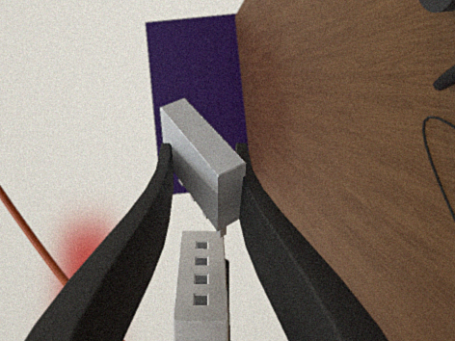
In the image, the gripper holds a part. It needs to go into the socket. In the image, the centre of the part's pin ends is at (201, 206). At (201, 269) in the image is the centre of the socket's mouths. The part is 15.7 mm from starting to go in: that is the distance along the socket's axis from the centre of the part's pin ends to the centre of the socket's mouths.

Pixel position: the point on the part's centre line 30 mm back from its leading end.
(199, 142)

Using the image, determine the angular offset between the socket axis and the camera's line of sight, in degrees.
49 degrees

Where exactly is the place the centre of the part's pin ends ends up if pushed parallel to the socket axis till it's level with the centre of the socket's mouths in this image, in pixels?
(201, 246)

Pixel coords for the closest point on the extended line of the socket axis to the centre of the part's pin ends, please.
(201, 226)

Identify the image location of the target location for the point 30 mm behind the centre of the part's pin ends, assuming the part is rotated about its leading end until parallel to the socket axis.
(200, 123)

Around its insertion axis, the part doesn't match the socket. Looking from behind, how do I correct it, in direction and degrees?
Clockwise by 32°

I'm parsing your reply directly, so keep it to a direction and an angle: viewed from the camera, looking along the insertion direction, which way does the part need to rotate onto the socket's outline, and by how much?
clockwise 32°

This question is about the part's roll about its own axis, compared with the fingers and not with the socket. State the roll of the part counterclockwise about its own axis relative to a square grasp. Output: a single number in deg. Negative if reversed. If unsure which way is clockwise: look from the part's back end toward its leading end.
+32

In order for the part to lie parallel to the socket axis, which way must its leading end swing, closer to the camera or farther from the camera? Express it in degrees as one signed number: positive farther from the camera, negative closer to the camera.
-20

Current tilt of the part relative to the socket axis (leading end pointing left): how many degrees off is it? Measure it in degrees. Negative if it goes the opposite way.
-1

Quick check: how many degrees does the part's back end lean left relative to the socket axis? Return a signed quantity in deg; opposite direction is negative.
+1

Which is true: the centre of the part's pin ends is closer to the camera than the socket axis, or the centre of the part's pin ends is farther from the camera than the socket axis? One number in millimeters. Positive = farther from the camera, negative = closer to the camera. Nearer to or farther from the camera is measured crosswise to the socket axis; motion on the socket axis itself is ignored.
+10.9

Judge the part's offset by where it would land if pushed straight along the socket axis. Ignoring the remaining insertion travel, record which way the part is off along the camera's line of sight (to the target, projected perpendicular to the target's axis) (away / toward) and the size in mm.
Away, 10.9 mm
